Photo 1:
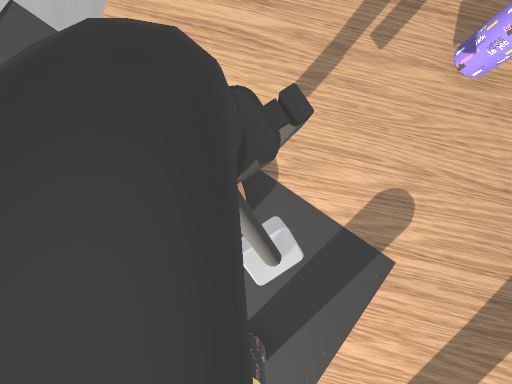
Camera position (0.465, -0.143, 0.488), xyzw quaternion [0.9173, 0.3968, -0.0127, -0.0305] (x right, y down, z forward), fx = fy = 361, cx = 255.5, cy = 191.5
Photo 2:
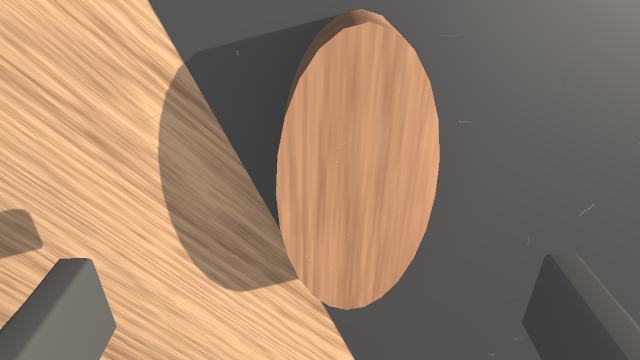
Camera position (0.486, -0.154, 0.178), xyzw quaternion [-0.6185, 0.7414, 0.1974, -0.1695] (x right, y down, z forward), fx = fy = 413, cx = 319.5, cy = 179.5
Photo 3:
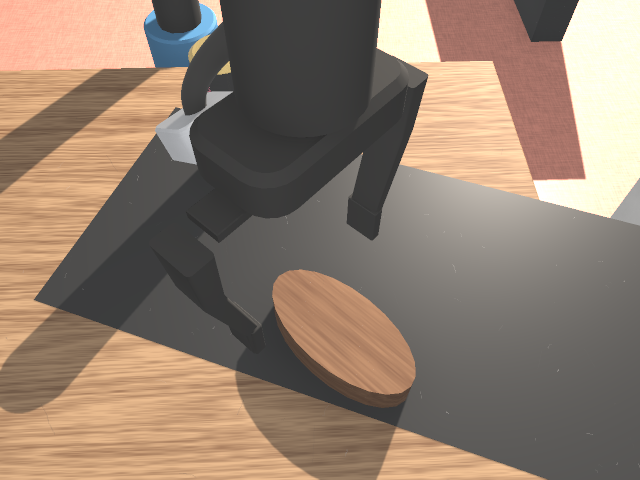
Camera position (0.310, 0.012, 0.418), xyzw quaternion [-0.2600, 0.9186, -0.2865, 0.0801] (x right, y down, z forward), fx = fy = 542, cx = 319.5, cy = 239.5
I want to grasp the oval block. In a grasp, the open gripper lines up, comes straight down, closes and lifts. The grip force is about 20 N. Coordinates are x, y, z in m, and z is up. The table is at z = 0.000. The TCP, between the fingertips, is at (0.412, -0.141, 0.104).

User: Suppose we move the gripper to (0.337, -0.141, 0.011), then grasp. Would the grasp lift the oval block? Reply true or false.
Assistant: true

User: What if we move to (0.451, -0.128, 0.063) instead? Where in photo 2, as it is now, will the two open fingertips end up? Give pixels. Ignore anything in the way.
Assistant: (68, 95) and (434, 93)

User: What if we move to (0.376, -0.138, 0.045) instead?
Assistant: (200, 251) and (454, 249)

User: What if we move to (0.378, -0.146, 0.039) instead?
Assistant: (221, 235) and (468, 233)

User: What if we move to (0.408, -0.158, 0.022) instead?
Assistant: (234, 148) and (483, 147)
